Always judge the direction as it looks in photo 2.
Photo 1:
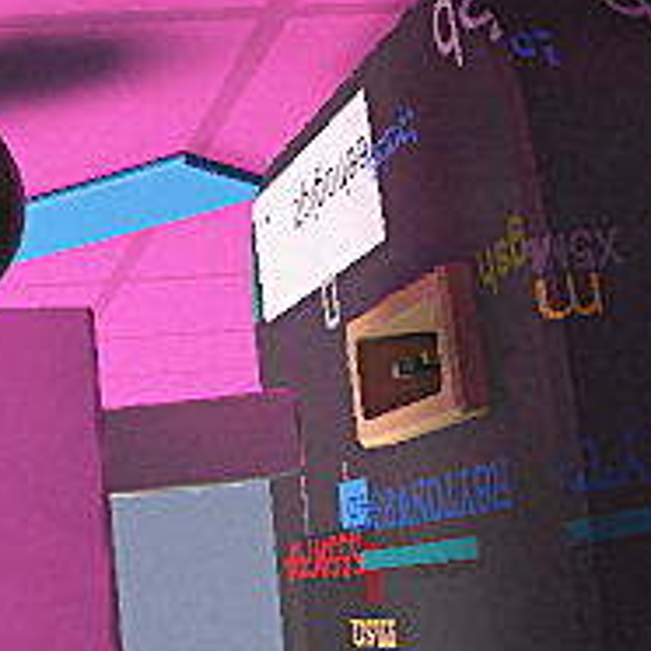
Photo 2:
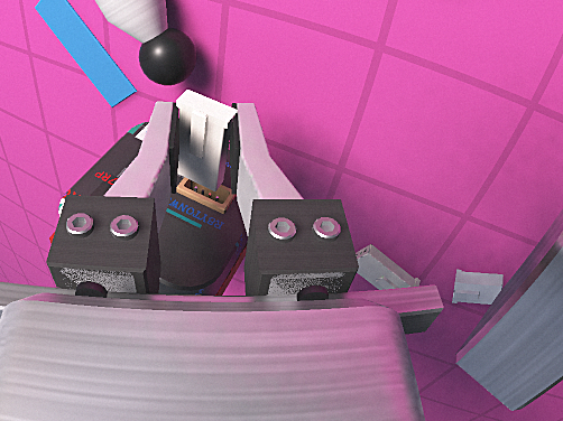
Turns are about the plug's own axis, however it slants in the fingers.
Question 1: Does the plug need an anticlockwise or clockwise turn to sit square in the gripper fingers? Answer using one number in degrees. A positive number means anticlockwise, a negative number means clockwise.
29
